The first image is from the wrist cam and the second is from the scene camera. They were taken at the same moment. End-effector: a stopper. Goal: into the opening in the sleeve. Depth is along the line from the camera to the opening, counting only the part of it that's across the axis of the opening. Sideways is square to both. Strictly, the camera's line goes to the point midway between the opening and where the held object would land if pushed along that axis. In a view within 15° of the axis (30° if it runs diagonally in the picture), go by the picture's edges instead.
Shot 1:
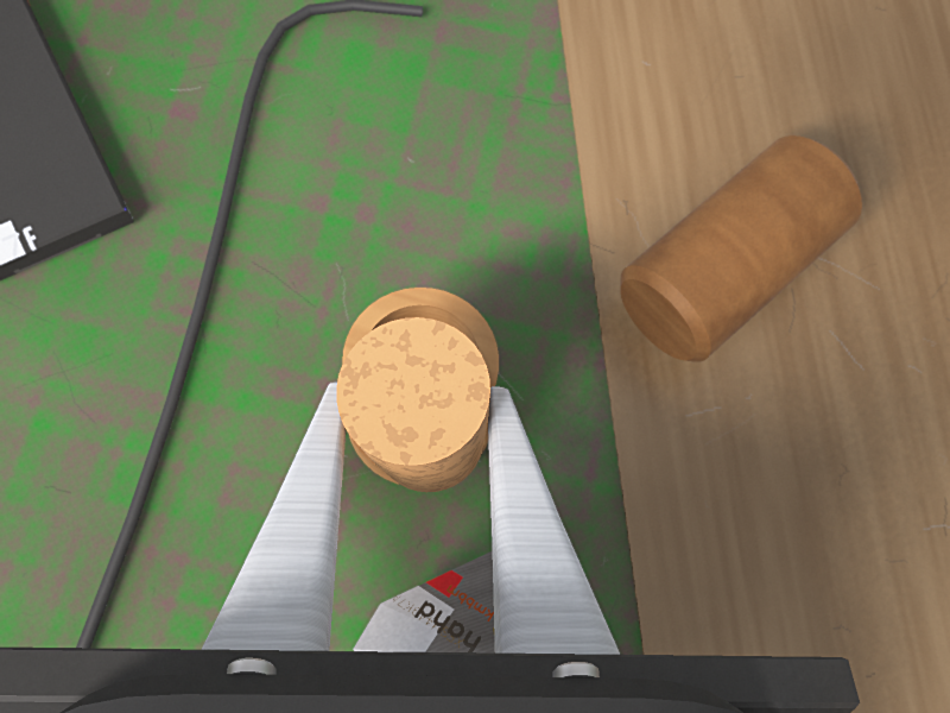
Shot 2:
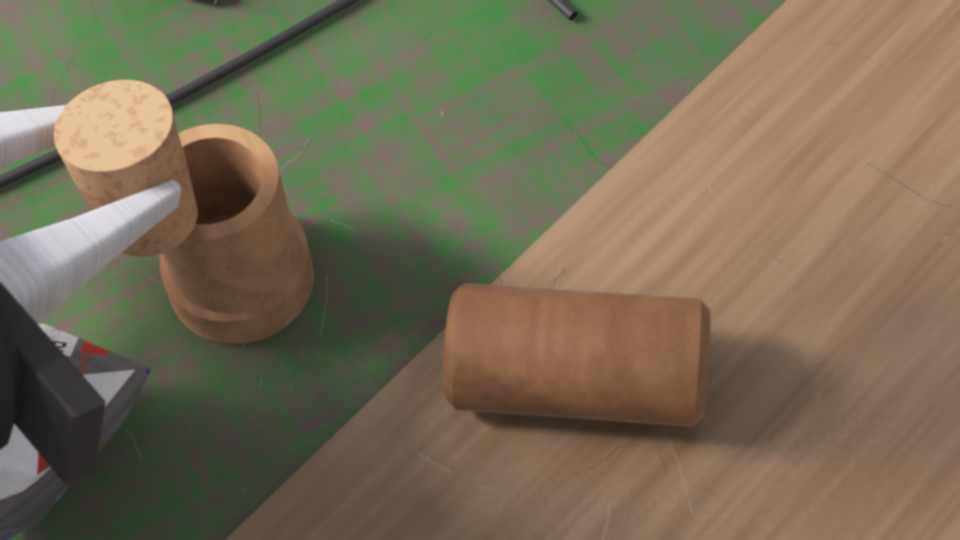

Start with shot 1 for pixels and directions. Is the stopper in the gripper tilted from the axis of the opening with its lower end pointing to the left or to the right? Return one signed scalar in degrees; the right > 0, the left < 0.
5.5

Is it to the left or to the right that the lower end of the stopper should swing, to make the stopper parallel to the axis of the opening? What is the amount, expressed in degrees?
Left, 5.5°

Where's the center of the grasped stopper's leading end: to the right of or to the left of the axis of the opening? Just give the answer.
Right

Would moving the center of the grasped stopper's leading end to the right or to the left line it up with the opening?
Left

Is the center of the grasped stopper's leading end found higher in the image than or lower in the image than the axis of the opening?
Lower

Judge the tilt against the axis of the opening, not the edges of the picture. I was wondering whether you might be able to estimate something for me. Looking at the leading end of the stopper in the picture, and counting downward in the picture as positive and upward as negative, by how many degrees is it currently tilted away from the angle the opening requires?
+1.5°
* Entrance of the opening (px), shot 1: (421, 360)
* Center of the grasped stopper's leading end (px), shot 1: (429, 438)
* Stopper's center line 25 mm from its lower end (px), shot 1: (414, 394)
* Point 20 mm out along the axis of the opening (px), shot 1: (421, 321)
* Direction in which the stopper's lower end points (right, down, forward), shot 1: [0.04, 0.33, 0.94]
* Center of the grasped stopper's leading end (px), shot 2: (150, 219)
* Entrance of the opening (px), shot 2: (209, 180)
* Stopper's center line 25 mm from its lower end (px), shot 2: (116, 133)
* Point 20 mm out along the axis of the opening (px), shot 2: (189, 119)
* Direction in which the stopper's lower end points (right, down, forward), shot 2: [0.10, 0.59, 0.80]
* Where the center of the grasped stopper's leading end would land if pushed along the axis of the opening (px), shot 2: (154, 229)
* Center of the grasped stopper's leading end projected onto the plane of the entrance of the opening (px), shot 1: (429, 443)

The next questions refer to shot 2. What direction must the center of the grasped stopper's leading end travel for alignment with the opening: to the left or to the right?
Right

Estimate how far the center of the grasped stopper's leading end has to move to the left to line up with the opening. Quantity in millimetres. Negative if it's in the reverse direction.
-13
